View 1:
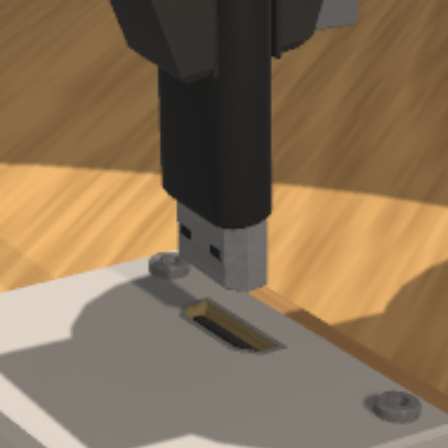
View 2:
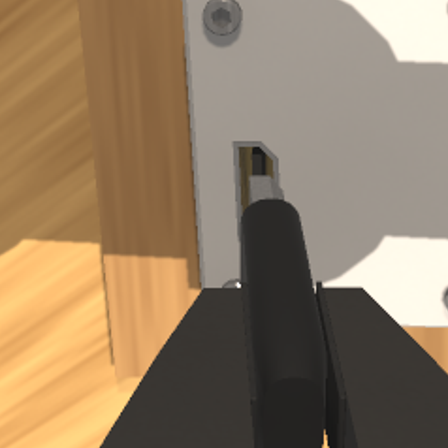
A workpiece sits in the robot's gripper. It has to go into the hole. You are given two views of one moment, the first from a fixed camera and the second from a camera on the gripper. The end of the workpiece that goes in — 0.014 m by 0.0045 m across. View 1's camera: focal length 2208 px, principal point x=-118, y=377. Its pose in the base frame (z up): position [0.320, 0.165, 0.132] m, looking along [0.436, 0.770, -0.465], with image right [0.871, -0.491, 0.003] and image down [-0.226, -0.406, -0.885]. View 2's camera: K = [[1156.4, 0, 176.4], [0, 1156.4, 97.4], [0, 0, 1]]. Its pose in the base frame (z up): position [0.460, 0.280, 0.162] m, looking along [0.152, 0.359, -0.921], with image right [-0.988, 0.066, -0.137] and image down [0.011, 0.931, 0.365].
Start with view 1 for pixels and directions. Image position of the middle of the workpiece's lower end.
x=217, y=268
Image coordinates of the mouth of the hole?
x=226, y=327
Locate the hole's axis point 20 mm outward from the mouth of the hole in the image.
x=239, y=173
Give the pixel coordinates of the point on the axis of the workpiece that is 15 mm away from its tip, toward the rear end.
x=215, y=155
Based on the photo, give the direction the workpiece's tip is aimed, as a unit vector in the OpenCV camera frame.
[0.10, 0.84, 0.53]
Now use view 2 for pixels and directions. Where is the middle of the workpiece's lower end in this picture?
x=265, y=222
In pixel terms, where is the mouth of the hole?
x=257, y=192
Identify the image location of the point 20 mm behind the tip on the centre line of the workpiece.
x=275, y=297
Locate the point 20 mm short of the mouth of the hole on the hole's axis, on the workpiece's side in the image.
x=245, y=262
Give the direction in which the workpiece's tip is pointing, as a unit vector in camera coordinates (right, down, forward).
[0.01, -0.34, 0.94]
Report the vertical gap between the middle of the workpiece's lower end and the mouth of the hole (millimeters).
8.1 mm
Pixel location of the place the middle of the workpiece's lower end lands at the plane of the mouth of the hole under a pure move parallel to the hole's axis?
x=269, y=196
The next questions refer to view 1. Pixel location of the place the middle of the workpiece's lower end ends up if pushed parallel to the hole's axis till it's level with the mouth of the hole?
x=212, y=328
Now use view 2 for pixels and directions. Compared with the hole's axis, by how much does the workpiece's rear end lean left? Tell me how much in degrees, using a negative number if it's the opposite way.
-7
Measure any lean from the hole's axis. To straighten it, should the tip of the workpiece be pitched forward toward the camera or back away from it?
The tip should be pitched forward toward the camera.
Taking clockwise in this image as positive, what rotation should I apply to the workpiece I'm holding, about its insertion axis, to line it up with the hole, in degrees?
-3°
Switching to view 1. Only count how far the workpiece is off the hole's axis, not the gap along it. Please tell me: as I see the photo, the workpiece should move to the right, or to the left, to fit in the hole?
To the right
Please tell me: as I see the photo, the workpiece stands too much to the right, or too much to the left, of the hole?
Too much to the left
